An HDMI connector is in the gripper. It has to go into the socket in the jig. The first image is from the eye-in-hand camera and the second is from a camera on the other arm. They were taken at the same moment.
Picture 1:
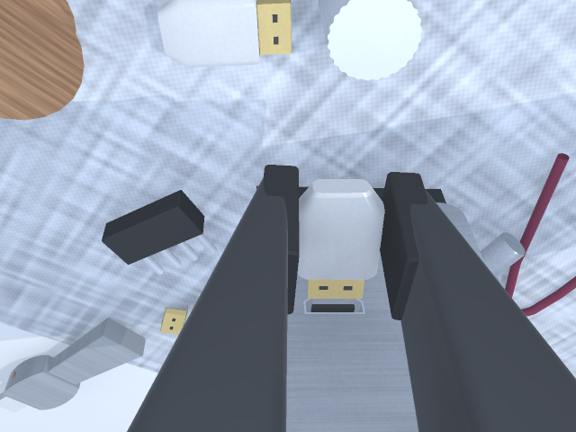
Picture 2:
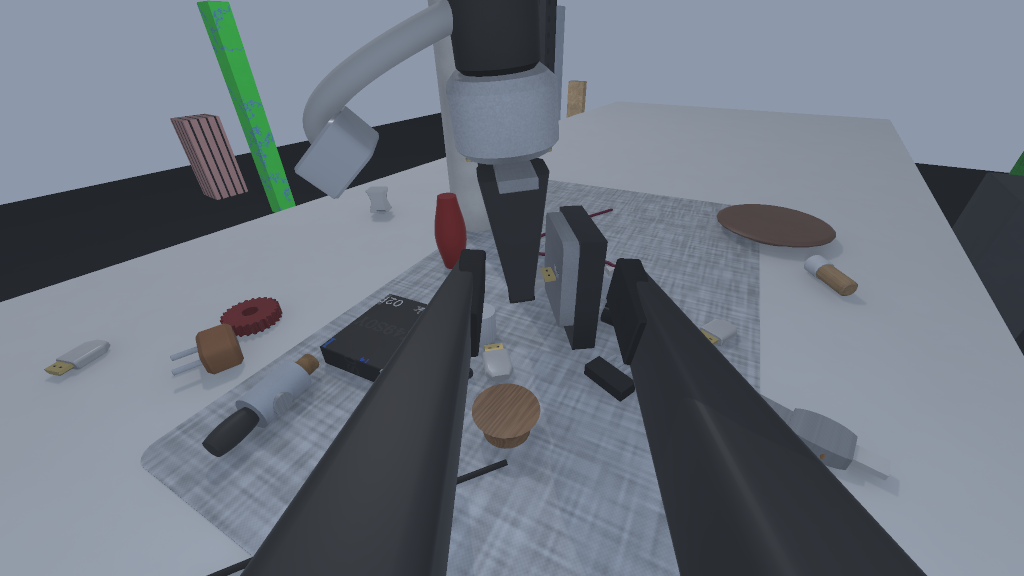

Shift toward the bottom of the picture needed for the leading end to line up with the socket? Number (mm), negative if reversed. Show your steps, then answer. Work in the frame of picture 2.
Leading end at (553, 274), socket at (556, 271)
Gap along the axis ≈ 2.0 mm
Pushed straight in, it lands at (556, 274)
Its miss has a component of 2.3 px toward the bottom of the picture
Scale that way ≈ 1.36 px/mm
Offset = 2.3 / 1.36 = 1.7 mm
Answer: -1.7
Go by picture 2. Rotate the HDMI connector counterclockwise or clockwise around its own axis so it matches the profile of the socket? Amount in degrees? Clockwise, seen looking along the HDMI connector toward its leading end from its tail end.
Counterclockwise, 4°
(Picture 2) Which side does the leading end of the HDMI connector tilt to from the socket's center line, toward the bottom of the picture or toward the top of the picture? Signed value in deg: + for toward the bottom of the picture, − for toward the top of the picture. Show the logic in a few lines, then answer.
Leading end at (553, 274)
10 mm back along its center line: (540, 276)
If it were straight, that would be at (540, 275)
The difference has a component of 1.5 px toward the bottom of the picture
At about 1.37 px/mm, that's 1.5 / 1.37 = 1.1 mm
Its tail end leans asin(1.1 / 10) = 6° that way, so its leading end points toward the top of the picture
Answer: -6
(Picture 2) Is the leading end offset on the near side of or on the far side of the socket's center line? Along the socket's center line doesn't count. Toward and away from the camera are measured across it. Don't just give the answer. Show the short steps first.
Picture 2: leading end at (553, 274), socket at (556, 271)
Picture 1: leading end at (334, 293), socket at (333, 304)
Let g be the gap along the axis, d the offset away from picture 2's camera, and s the offset downward in picture 2
s ≈ 1.7 mm
In picture 2 it looks 2.2 mm out along the axis: 0.98 g + 0.2 d = 2.2
In picture 1 it looks -0.4 mm across the axis (right is positive): 0.69 d - 0.72 s = -0.4
Solving: g = 2.0 mm, d = 1.2 mm
Answer: Far side
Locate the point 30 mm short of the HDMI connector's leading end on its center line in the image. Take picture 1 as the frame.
(340, 202)
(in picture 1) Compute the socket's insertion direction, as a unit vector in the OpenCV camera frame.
[-0.07, 0.72, 0.69]
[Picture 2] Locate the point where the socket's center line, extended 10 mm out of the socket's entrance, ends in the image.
(542, 272)
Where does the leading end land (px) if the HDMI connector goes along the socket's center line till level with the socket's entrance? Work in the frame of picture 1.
(333, 297)
